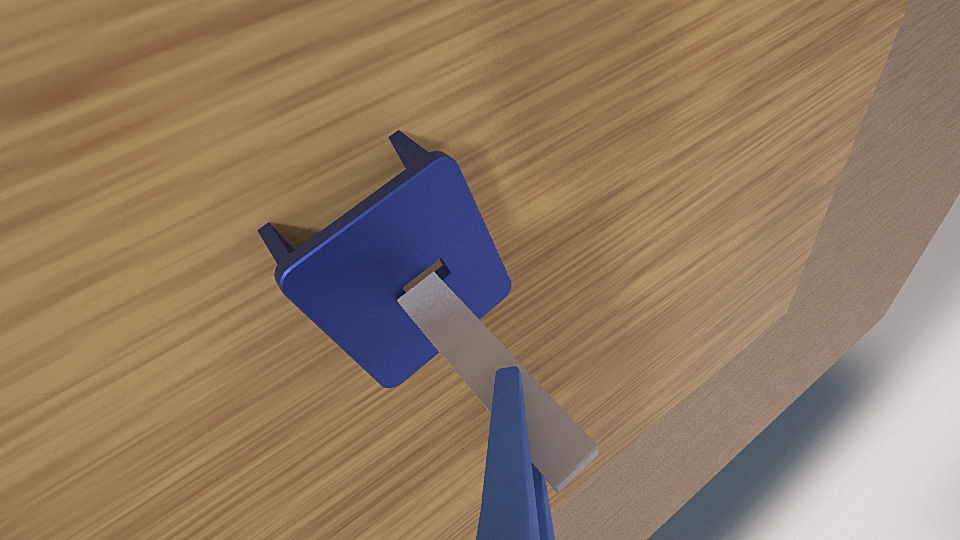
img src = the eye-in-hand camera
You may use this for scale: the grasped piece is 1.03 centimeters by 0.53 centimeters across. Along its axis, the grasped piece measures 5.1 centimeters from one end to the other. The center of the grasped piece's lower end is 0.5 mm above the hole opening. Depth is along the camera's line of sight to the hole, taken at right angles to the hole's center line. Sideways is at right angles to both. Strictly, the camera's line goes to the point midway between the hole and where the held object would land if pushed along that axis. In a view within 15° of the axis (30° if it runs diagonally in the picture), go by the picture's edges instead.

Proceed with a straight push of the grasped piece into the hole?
No. Tilt the grasped piece's rear end 8 deg to the near side, pivoting on its tip. Move the grasped piece 3 mm right. Then guide it straight in.
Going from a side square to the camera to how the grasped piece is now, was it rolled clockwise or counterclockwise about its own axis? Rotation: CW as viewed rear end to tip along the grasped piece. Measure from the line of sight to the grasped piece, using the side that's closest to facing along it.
Clockwise
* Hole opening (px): [427, 280]
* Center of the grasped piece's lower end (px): [418, 290]
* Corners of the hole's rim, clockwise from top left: [402, 287], [441, 257], [451, 273], [413, 302]
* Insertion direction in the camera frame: [-0.57, -0.52, 0.64]
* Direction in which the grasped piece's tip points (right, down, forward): [-0.61, -0.59, 0.53]
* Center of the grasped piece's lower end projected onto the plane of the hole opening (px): [417, 289]
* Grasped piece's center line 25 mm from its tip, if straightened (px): [480, 359]
